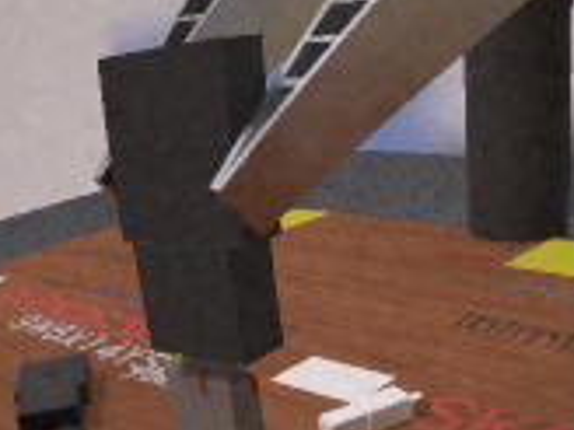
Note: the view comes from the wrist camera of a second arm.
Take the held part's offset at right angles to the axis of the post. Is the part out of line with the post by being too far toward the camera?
Yes
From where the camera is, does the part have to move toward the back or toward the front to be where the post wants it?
back
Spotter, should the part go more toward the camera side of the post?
No
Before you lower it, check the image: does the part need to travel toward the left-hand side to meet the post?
Yes
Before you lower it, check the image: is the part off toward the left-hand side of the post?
No
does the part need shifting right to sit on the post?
no
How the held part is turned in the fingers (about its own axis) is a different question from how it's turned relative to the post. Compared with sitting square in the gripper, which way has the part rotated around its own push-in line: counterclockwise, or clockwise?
It has rotated counterclockwise, by 8 degrees.
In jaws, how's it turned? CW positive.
-8°
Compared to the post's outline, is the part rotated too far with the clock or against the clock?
against
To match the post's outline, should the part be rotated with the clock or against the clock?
with
